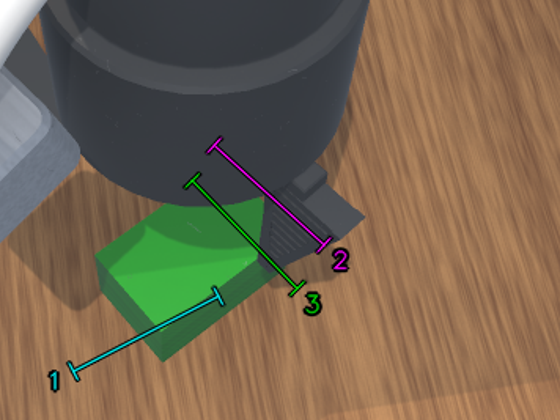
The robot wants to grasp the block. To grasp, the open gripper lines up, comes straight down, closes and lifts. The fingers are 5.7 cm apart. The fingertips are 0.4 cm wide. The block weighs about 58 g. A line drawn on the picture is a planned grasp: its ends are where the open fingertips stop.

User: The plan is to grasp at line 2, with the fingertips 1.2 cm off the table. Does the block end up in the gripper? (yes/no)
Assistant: no
